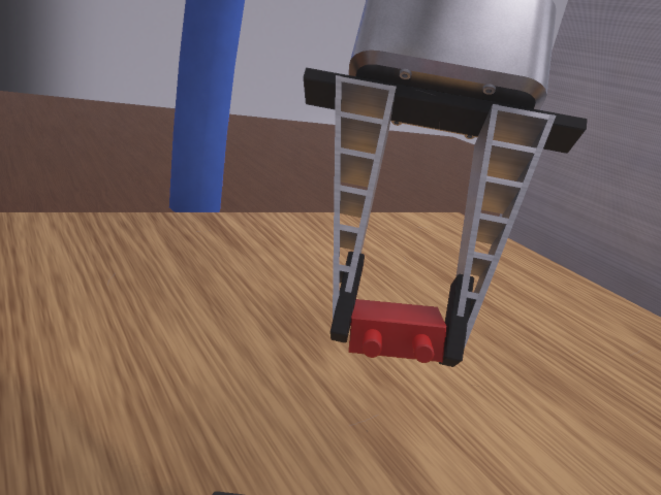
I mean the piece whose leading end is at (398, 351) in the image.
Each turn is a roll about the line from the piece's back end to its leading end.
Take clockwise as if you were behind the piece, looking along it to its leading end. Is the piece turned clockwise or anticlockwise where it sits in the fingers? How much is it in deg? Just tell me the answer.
Clockwise, 7°
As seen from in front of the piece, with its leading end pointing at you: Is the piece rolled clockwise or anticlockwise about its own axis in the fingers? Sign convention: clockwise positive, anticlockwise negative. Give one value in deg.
-7
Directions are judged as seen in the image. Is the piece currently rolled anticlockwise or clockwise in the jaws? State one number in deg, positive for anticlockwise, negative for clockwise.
7
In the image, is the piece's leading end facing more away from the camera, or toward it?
Toward
